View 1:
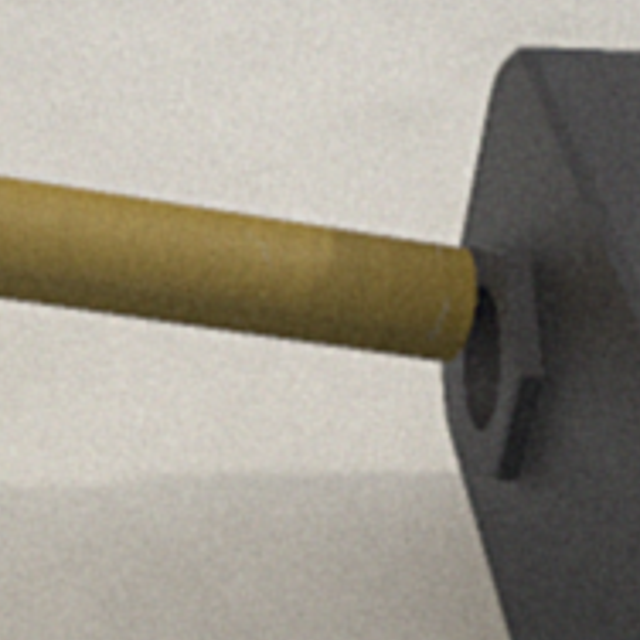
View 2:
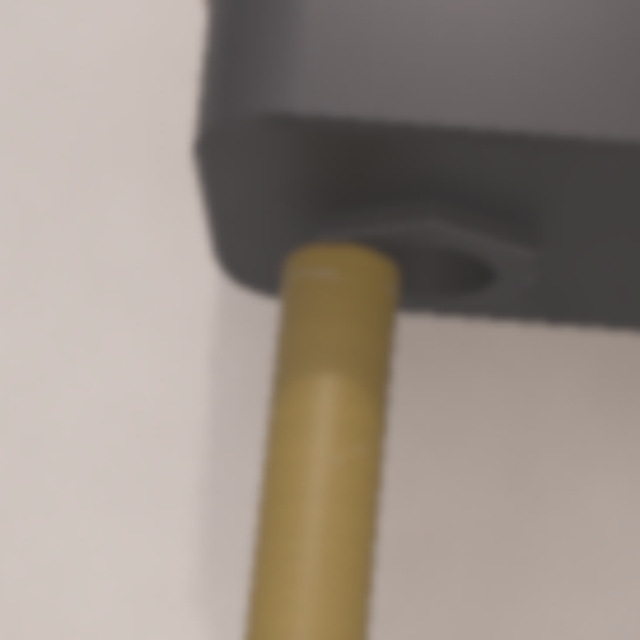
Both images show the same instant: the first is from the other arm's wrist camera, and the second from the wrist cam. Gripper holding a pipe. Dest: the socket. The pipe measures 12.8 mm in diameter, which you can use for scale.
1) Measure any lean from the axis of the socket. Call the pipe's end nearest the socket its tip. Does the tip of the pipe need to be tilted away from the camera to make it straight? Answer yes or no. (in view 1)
no
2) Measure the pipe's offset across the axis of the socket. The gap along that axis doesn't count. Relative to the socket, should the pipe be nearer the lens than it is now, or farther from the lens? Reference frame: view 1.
Nearer
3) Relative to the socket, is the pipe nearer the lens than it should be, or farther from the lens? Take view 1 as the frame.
Farther
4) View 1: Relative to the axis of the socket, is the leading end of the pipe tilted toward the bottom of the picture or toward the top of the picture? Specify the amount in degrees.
down, 7°
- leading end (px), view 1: [454, 305]
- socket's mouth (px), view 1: [480, 357]
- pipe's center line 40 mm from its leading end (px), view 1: [93, 251]
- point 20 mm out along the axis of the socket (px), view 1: [292, 353]
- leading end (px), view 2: [341, 274]
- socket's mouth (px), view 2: [426, 272]
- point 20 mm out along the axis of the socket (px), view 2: [412, 448]
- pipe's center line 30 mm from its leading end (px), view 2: [316, 528]
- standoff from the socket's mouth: 1.1 mm
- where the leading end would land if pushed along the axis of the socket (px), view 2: [342, 265]
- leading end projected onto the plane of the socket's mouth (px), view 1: [463, 305]
